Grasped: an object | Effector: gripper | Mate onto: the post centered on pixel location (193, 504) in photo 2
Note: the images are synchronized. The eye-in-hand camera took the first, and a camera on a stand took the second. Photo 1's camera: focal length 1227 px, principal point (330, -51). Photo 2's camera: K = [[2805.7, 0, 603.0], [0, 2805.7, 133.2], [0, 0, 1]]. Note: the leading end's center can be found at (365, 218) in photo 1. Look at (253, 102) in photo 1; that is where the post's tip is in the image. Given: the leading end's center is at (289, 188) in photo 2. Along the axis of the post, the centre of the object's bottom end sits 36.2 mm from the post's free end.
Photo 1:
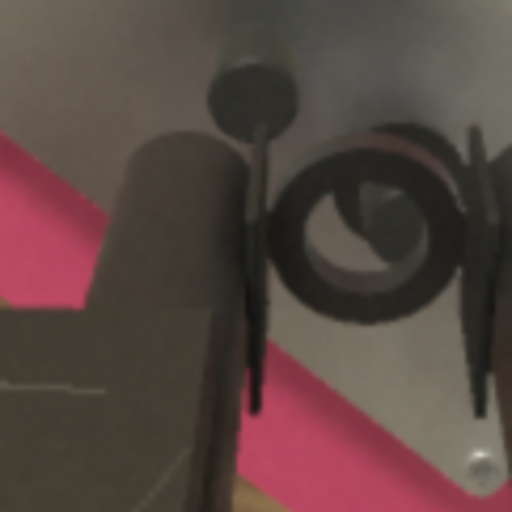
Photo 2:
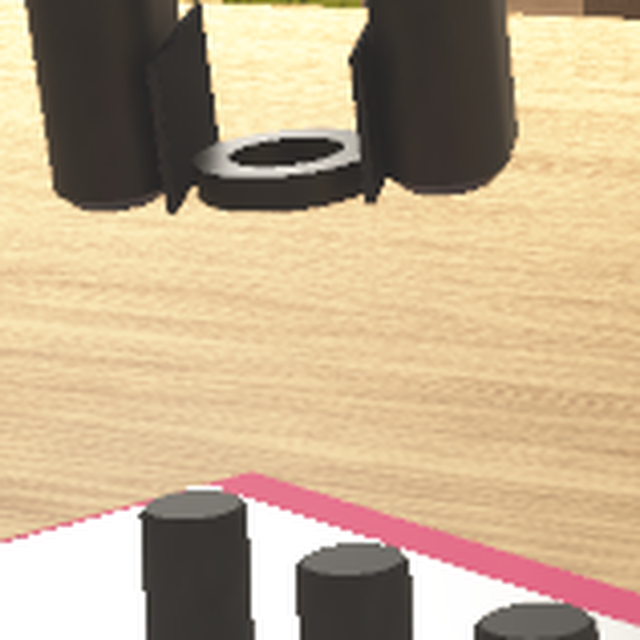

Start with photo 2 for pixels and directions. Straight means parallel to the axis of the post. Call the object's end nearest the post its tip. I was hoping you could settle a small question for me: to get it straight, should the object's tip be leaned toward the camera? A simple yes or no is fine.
Yes
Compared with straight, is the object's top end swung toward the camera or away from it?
The top end is swung toward the camera.
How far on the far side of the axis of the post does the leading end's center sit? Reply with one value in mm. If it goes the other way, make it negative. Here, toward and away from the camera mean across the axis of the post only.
-3.1
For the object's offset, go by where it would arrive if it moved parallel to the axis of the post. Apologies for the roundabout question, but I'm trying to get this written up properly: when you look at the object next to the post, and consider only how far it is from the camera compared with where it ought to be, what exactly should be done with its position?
Move it farther from the camera
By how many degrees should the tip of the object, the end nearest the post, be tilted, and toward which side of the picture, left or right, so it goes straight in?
3.3° to the left
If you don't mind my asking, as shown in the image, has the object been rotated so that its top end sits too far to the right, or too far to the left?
Its top end sits 3.3° too far to the left.
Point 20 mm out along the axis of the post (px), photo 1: (249, 159)
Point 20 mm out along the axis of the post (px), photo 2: (184, 331)
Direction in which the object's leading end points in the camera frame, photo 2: [0.07, 0.97, 0.24]
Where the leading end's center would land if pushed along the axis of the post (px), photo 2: (304, 505)
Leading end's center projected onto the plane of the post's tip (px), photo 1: (348, 103)
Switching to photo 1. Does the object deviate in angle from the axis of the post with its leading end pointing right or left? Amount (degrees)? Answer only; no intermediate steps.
2.5° right
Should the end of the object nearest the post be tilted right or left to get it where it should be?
left
